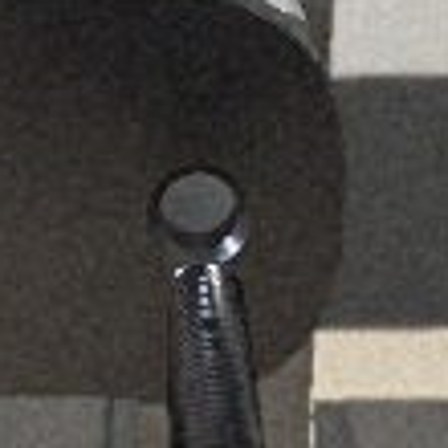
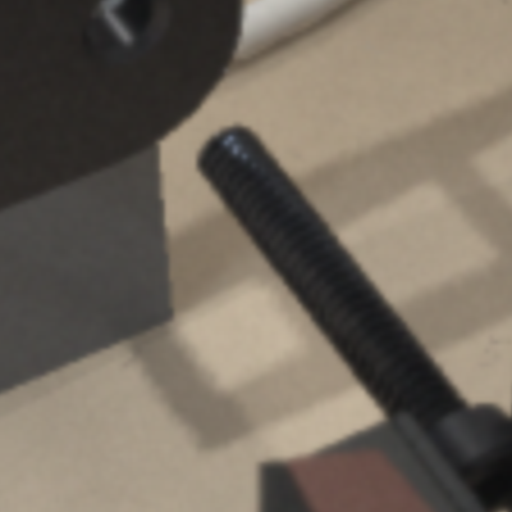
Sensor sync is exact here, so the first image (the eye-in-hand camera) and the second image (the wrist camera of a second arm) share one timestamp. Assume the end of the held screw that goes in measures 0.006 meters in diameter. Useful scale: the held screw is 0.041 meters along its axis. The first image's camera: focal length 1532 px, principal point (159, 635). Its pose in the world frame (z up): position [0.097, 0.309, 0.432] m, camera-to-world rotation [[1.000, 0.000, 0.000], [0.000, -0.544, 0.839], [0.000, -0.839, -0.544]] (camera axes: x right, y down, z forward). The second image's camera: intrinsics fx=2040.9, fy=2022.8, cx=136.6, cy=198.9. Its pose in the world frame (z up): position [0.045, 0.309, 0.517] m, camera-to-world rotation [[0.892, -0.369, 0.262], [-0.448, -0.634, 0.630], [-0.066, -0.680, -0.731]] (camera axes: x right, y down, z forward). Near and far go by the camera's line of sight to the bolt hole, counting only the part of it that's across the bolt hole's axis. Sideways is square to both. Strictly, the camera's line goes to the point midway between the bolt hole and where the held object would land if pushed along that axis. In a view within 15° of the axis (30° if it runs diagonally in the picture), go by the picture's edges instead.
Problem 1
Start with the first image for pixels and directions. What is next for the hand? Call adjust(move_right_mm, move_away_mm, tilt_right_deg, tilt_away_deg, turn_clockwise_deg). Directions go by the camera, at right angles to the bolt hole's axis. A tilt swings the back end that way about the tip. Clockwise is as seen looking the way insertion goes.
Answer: adjust(-0.1, 0.0, 0, 0, 0)
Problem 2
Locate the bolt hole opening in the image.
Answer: (198, 217)
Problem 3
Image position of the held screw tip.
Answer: (205, 294)
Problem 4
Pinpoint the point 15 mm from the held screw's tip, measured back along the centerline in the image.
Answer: (211, 374)
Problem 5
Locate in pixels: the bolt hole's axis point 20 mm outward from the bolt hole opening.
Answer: (204, 300)
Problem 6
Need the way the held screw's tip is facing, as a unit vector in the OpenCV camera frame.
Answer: [0.00, -0.54, 0.84]
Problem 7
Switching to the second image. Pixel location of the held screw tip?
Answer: (225, 149)
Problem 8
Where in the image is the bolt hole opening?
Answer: (126, 25)
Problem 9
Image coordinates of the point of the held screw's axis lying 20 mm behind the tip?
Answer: (343, 302)
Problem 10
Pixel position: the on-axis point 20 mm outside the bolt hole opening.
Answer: (230, 158)
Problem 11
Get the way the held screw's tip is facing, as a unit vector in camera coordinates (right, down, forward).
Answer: [-0.45, -0.63, 0.63]
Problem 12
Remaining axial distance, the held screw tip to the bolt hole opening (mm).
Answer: 18.9 mm
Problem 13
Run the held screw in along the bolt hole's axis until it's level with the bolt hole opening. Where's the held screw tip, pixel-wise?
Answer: (128, 24)
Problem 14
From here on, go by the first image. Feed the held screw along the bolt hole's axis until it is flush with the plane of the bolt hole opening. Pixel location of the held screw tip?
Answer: (200, 216)
